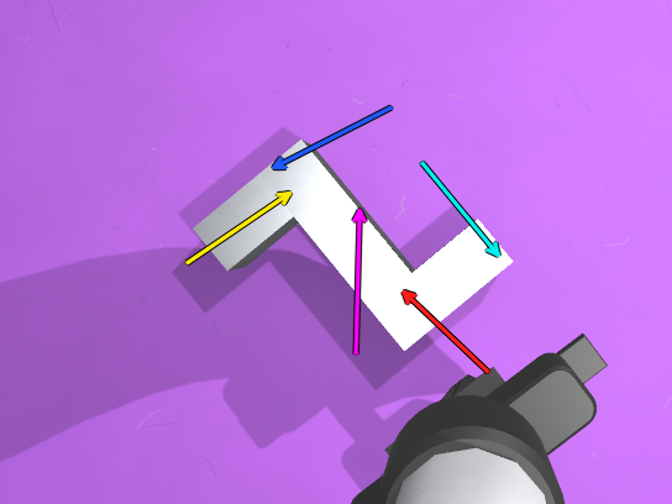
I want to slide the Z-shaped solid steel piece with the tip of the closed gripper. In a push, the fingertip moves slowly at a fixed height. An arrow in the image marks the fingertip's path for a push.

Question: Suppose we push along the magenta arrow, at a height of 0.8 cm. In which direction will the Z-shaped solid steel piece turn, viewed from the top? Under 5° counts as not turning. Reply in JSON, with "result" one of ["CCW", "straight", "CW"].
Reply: {"result": "CCW"}
